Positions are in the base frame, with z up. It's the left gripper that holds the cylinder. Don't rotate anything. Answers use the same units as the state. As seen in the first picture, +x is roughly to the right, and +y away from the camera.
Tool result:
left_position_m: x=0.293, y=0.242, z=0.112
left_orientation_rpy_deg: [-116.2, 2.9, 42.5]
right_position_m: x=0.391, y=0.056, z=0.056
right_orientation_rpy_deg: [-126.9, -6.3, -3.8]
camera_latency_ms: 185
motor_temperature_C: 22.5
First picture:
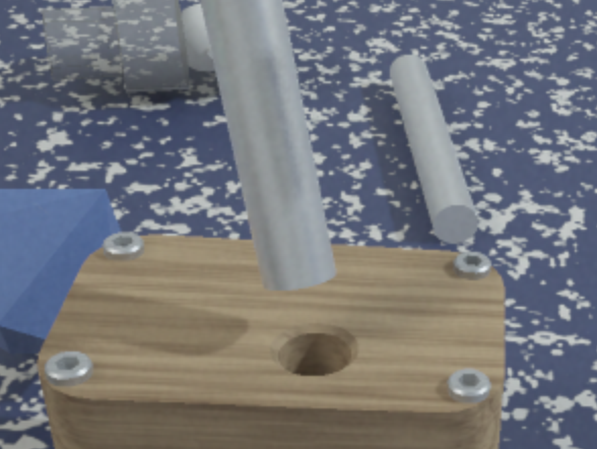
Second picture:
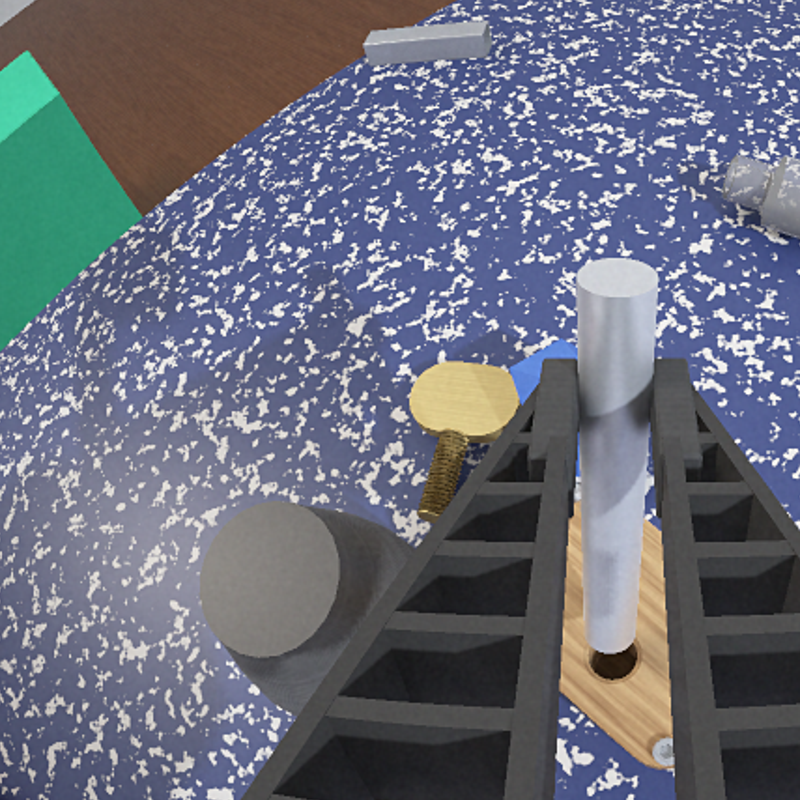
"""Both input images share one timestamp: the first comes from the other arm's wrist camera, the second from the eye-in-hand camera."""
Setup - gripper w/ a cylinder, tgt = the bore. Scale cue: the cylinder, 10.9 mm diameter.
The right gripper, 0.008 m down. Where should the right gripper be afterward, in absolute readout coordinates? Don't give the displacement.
x=0.391, y=0.056, z=0.048
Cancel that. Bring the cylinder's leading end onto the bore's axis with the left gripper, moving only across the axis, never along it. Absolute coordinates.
x=0.295, y=0.240, z=0.112
